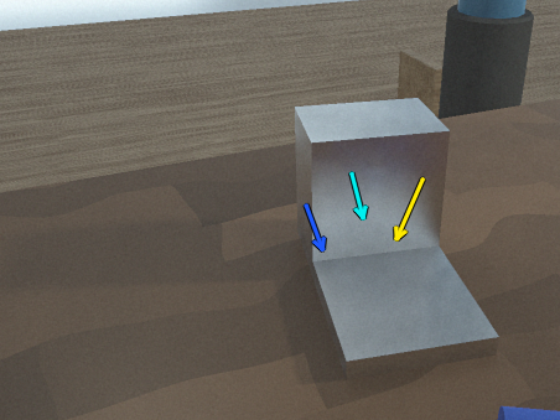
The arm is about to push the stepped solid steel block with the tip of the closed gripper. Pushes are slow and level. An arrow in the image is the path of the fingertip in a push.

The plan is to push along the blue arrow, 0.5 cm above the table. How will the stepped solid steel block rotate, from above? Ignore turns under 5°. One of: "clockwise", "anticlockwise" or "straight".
anticlockwise
